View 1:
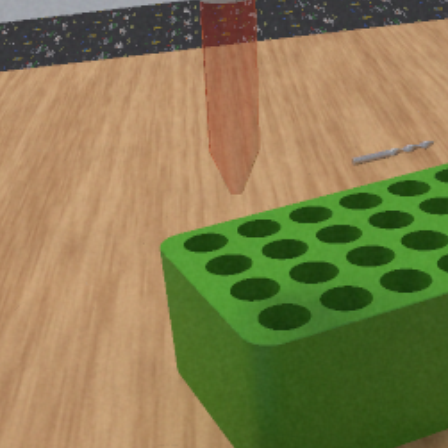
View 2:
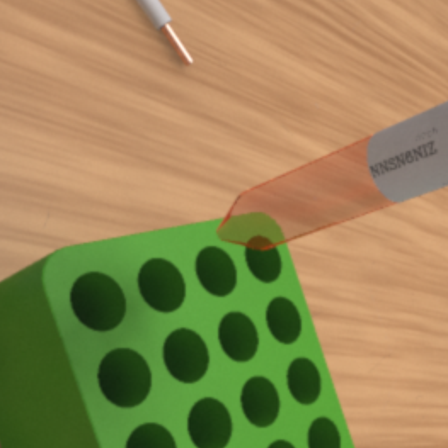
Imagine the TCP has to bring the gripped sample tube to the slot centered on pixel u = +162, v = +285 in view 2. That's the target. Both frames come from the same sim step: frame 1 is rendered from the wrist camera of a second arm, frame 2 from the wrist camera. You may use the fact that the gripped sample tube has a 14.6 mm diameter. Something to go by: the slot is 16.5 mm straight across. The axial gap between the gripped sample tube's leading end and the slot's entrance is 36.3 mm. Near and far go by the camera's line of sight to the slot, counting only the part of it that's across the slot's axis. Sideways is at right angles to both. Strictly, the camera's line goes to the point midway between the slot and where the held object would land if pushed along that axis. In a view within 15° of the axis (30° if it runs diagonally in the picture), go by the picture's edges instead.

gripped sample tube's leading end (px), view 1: [236, 192]
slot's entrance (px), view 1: [254, 289]
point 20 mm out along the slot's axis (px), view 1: [250, 232]
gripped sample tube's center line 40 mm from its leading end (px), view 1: [230, 52]
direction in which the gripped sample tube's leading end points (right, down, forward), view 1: [0.07, 0.83, 0.55]
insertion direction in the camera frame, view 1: [0.11, 0.83, 0.54]
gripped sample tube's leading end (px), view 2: [222, 233]
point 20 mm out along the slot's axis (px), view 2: [205, 267]
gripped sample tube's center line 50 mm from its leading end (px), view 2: [375, 173]
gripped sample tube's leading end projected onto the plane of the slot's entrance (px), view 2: [141, 270]
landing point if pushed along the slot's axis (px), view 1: [246, 300]
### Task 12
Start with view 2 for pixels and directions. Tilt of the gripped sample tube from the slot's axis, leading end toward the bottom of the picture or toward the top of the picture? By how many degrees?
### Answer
up, 1.8°
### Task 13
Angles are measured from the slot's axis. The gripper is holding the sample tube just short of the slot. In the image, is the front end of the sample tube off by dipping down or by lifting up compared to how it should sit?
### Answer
up
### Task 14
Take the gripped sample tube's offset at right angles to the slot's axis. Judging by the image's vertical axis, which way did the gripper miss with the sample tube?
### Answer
Up
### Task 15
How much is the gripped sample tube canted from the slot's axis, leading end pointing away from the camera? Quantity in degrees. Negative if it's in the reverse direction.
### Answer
+1.5
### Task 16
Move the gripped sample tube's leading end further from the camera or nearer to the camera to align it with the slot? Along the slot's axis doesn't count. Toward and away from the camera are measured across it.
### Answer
further
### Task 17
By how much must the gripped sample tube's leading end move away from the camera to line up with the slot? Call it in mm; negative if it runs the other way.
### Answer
+4.6
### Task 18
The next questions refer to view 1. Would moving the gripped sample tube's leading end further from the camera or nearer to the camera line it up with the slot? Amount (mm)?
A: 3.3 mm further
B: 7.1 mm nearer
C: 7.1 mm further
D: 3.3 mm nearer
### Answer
C
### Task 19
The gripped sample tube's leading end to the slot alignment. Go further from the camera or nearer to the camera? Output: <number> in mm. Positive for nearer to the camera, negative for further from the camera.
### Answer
-7.1
